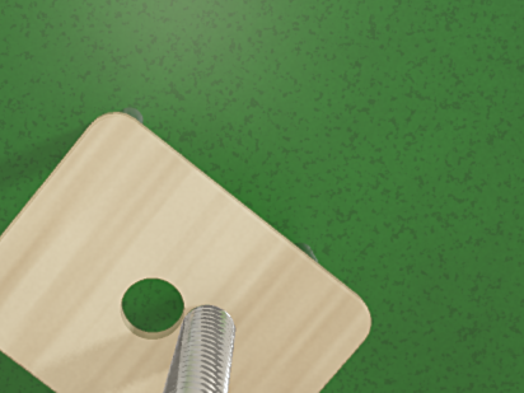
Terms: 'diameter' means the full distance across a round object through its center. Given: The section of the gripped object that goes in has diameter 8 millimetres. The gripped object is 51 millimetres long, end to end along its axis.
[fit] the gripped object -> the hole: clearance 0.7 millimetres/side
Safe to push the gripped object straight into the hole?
Not yet. Tilt the gripped object's tail end 7.6° right, pivoting on its tip. Shift the gripped object 8.2 mm left and 2.8 mm closer to the camera. Then guide it straight in.
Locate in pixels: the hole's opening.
(152, 308)
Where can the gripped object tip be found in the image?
(208, 328)
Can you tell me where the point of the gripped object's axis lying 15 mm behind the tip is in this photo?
(197, 383)
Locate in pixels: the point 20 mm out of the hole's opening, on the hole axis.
(146, 376)
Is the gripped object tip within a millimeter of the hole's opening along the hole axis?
Yes
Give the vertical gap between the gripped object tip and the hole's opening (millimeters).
0.6 mm
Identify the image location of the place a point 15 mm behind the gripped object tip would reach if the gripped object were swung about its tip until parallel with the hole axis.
(213, 380)
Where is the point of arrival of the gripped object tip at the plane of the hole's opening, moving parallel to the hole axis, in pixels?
(208, 326)
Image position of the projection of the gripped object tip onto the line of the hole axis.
(152, 310)
